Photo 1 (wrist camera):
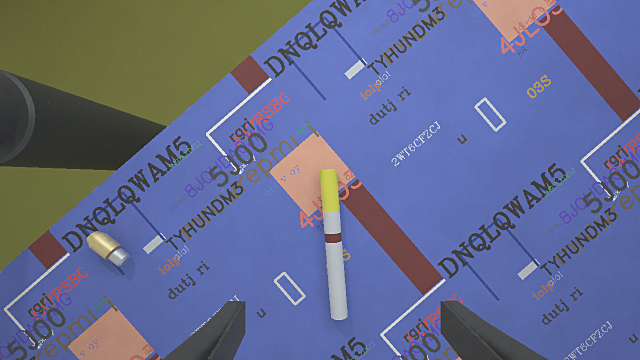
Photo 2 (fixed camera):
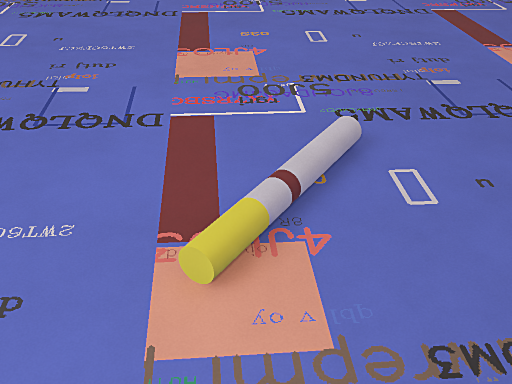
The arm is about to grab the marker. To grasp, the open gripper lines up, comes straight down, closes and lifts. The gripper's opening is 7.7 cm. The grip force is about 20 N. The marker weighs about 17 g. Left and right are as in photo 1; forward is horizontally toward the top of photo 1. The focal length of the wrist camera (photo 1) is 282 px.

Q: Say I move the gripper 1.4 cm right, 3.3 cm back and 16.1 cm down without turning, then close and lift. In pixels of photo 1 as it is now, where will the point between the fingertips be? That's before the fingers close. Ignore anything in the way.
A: (342, 268)

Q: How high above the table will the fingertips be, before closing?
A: 0.4 cm

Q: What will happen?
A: It's held firmly, and lifts cleanly.
